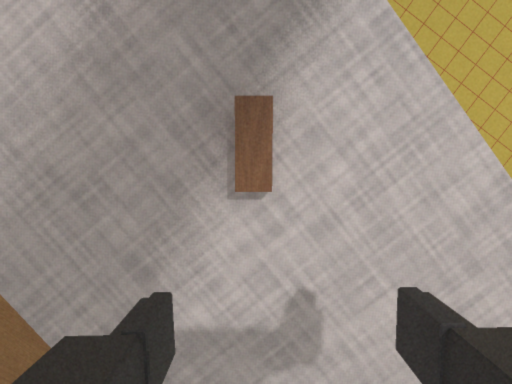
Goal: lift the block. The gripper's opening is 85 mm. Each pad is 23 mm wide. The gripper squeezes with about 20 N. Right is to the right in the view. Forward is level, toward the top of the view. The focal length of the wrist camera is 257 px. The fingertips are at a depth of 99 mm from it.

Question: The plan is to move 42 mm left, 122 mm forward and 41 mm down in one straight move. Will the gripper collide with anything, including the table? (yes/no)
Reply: no

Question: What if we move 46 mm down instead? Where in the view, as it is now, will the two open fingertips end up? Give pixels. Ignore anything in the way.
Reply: (200, 273) and (351, 270)

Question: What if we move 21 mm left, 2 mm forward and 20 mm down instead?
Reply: (142, 292) and (327, 288)

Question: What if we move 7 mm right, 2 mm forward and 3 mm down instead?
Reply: (193, 312) and (408, 308)

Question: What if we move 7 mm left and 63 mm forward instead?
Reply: (149, 157) and (386, 152)

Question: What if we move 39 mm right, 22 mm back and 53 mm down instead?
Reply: (268, 303) and (410, 300)

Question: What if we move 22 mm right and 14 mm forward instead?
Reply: (232, 288) and (457, 283)

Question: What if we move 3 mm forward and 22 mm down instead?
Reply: (188, 289) and (370, 285)

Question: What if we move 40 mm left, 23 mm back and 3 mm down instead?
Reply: (79, 373) and (290, 368)
